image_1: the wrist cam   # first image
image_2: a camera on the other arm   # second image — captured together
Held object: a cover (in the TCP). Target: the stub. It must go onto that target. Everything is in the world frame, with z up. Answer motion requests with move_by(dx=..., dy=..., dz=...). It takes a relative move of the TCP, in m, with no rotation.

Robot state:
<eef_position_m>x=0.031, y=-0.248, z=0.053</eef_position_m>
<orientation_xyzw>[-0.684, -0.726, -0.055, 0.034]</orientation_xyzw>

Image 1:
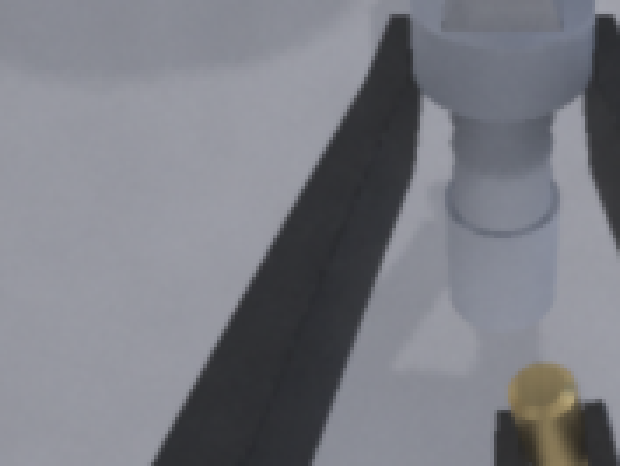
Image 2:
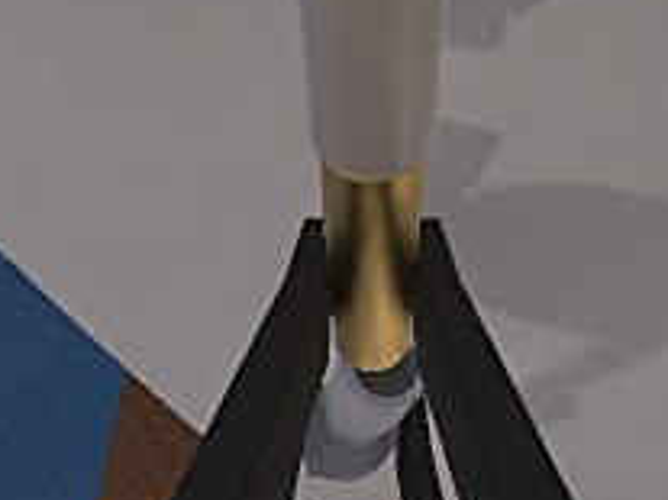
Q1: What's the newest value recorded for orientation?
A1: [-0.684, -0.726, -0.055, 0.034]
